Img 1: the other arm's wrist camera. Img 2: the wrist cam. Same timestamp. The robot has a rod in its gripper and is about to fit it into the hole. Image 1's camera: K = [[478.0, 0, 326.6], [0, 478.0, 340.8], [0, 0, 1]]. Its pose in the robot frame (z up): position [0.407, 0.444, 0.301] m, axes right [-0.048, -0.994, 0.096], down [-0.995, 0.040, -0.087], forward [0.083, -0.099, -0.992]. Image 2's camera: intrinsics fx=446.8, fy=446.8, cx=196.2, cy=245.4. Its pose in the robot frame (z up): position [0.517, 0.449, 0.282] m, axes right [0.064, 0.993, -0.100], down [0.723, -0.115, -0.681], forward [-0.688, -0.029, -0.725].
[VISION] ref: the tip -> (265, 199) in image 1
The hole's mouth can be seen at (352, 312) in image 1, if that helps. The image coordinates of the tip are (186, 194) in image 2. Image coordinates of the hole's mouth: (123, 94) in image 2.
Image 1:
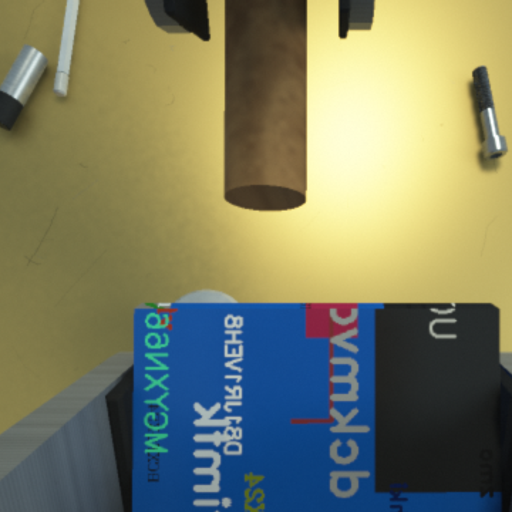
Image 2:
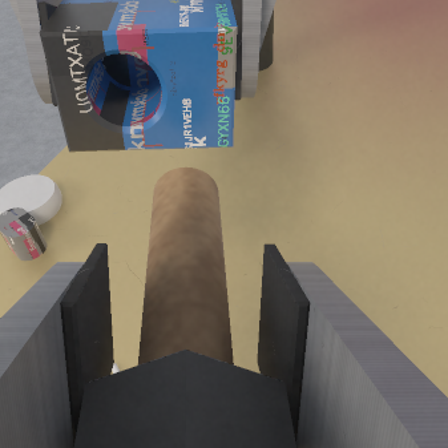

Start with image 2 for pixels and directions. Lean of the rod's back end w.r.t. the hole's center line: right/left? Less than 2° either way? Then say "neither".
neither

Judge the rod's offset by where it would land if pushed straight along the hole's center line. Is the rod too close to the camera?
No.

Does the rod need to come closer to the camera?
Yes.
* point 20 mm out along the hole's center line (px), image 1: (351, 178)
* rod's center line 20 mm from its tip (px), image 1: (266, 88)
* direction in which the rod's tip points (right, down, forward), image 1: [0.00, 1.00, -0.02]
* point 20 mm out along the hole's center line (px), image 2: (113, 136)
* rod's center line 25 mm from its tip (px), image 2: (186, 276)
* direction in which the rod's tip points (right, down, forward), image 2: [-0.02, -0.68, 0.73]
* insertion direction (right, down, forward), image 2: [-0.02, -0.68, 0.73]
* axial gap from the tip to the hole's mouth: 21.4 mm
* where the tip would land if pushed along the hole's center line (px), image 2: (186, 145)
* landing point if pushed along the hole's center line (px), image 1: (265, 319)
